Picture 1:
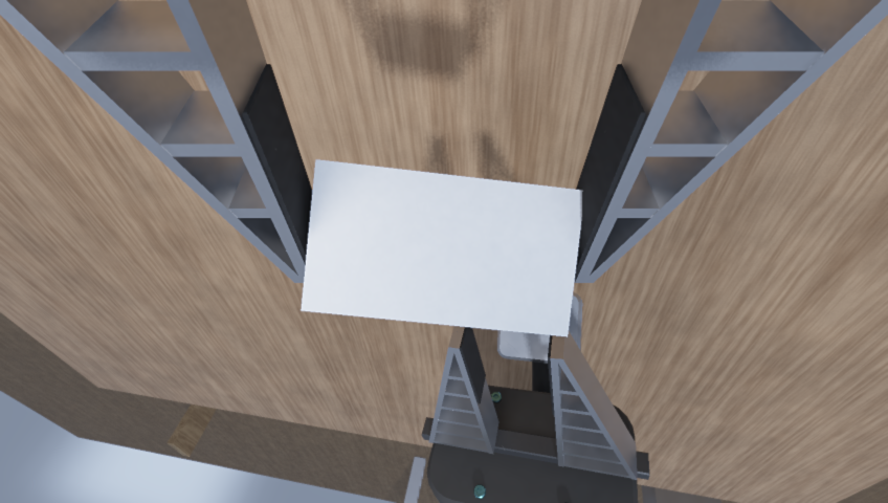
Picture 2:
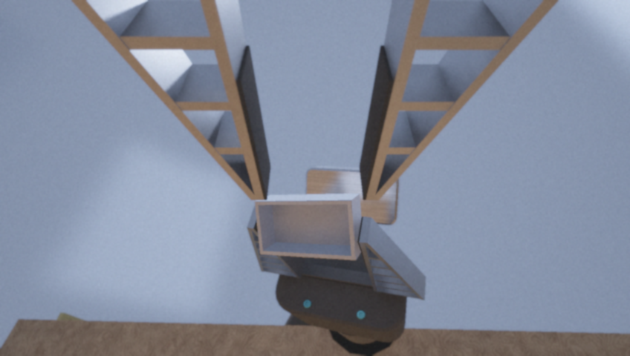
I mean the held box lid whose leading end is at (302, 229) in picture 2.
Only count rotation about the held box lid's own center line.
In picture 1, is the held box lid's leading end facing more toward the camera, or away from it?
Away
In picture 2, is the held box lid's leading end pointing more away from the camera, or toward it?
Toward
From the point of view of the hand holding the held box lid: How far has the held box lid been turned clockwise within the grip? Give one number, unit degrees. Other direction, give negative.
6
